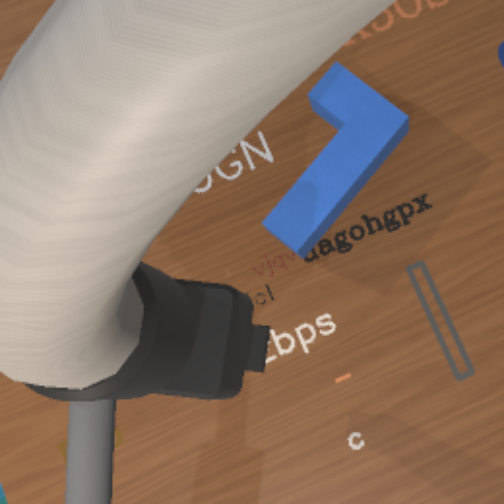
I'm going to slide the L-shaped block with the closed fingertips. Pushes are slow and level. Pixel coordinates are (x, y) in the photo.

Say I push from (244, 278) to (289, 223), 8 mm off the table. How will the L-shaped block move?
It slides along with almost no turn.
